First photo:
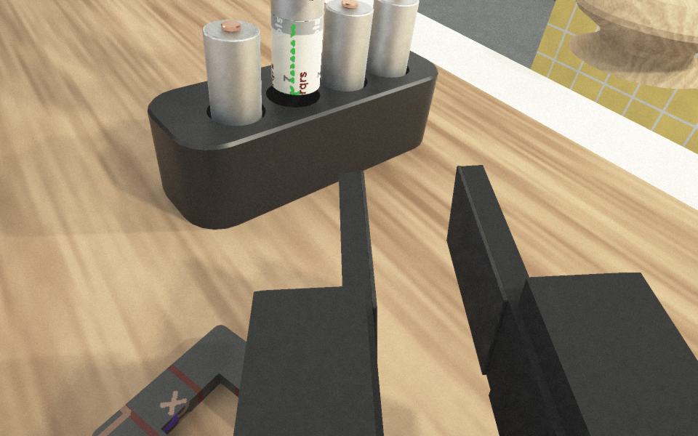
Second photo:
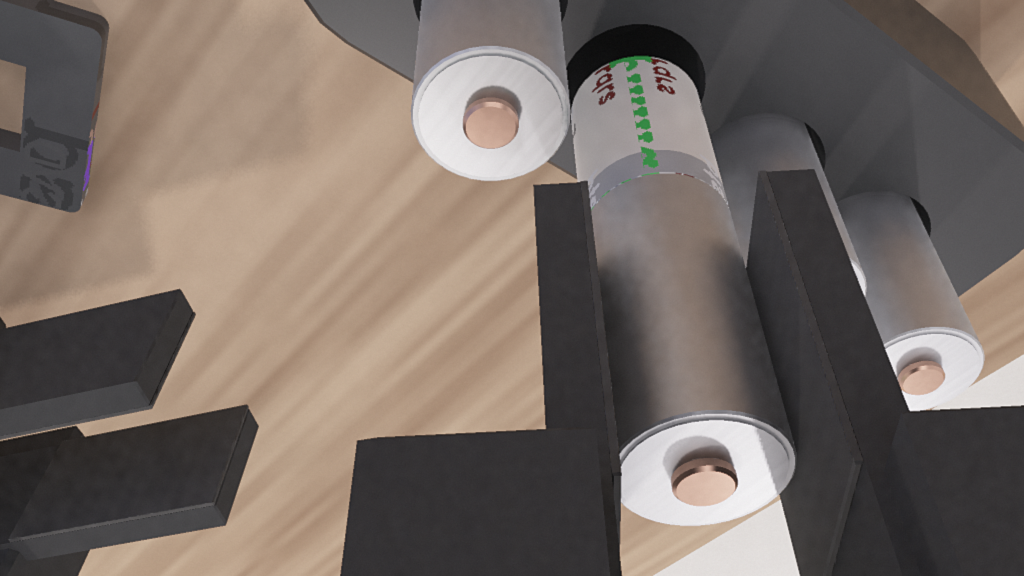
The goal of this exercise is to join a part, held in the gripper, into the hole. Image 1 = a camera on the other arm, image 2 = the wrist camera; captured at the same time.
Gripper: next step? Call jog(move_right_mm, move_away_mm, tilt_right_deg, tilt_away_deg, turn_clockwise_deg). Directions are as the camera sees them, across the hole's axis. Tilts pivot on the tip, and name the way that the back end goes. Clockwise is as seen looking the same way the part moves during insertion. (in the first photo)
jog(-0.7, 0.3, 0, 0, 0)
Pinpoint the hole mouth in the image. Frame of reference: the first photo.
(293, 94)
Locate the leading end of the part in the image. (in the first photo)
(295, 84)
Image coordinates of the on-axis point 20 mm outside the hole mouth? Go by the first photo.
(294, 27)
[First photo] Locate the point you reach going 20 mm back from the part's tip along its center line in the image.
(297, 16)
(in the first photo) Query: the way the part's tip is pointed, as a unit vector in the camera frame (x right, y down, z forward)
[-0.08, 0.74, 0.66]
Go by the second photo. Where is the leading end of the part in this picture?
(634, 111)
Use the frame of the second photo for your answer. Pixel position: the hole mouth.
(632, 89)
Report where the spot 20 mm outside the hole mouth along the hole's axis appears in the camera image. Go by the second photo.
(653, 198)
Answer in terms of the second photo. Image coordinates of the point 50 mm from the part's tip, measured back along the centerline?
(703, 475)
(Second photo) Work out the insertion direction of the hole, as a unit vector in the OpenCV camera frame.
[-0.02, -0.68, 0.73]
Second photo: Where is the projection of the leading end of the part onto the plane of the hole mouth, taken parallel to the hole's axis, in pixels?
(631, 95)
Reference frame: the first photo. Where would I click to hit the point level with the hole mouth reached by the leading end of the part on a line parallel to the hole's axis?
(295, 94)
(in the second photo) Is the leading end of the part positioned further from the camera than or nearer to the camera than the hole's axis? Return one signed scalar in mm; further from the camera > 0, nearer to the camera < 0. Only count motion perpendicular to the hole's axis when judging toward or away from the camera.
1
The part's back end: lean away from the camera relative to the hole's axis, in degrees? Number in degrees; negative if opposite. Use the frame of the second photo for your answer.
0
